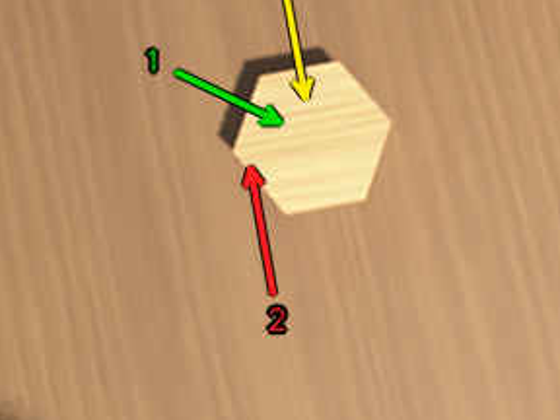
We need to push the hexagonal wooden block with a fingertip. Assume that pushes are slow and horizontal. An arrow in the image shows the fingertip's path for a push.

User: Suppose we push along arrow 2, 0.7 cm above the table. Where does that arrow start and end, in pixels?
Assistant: From (273, 293) to (250, 168)

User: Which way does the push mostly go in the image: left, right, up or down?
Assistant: up

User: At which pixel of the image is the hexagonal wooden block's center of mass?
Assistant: (313, 139)

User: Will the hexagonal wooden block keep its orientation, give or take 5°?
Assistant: No.
